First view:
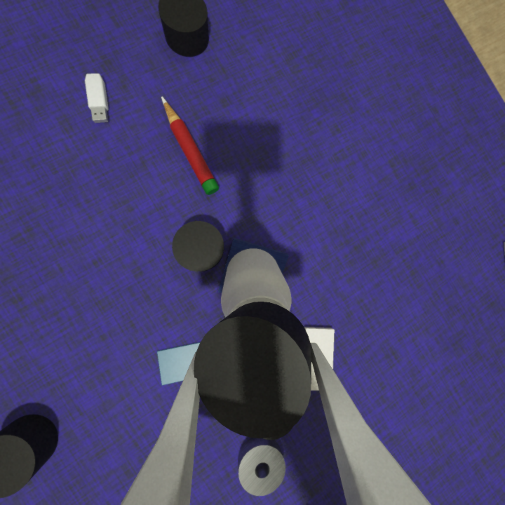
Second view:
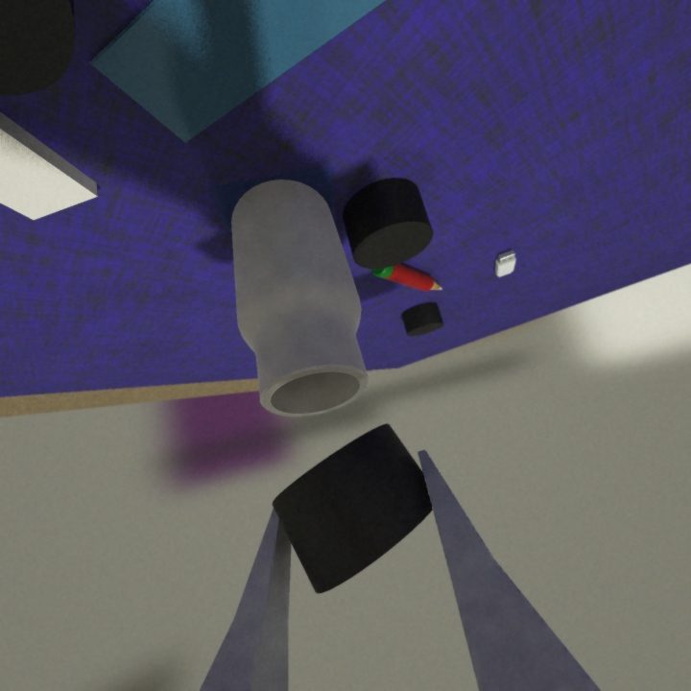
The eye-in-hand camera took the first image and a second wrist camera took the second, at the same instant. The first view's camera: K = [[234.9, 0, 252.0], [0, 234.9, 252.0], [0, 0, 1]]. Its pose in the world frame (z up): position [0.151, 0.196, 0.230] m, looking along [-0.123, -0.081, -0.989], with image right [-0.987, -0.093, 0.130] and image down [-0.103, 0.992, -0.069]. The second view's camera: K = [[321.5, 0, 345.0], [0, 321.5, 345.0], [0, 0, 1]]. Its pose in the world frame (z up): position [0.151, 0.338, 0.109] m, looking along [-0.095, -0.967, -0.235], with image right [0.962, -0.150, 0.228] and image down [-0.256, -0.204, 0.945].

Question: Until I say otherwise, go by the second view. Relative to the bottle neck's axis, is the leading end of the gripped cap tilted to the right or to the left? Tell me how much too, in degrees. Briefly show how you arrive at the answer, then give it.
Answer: Leading end at (333, 462)
20 mm back along its center line: (369, 522)
If it were straight, that would be at (347, 533)
The difference has a component of 23.6 px to the right
At about 3.41 px/mm, that's 23.6 / 3.41 = 6.9 mm
Its tail end leans asin(6.9 / 20) = 20° that way, so its leading end points to the left
Answer: left, 20°
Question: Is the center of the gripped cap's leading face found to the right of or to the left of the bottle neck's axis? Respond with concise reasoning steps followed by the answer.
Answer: Leading end at (333, 462), bottle neck at (316, 394)
Gap along the axis ≈ 23.1 mm
Pushed straight on, it lands at (320, 397)
Its miss has a component of 3.4 px to the right
Scale that way ≈ 2.83 px/mm
Offset = 3.4 / 2.83 = 1.2 mm
Answer: right
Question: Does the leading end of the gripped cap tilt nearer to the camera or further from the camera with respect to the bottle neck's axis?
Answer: nearer
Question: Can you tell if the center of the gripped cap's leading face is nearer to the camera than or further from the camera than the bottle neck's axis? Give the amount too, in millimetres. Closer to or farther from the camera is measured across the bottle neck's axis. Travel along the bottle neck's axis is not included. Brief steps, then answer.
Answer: The second view: leading end at (333, 462), bottle neck at (316, 394)
The first view: leading end at (263, 348), bottle neck at (259, 327)
Let g be the gap along the axis, d the offset away from the second view's camera, and s the offset to the right in the second view
s ≈ 1.2 mm
In the second view it looks 22.4 mm out along the axis: 0.91 g + 0.41 d = 22.4
In the first view it looks 9.2 mm out along the axis: 0.52 g - 0.76 d - 0.38 s = 9.2
Solving: g = 23.2 mm, d = 3.2 mm
Answer: further, 3.2 mm
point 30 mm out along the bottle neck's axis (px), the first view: (264, 365)
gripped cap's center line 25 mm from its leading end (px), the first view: (248, 376)
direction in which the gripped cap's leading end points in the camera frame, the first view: [0.25, -0.01, 0.97]
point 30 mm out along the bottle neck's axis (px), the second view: (333, 484)
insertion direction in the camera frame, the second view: [-0.22, -0.82, 0.53]
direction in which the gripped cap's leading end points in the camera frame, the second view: [-0.55, -0.76, 0.36]
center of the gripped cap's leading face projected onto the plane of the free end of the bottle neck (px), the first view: (259, 322)
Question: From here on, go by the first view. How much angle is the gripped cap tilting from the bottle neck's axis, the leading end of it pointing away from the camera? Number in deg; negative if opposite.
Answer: 15
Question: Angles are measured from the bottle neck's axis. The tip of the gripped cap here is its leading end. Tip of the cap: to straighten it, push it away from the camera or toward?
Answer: Toward
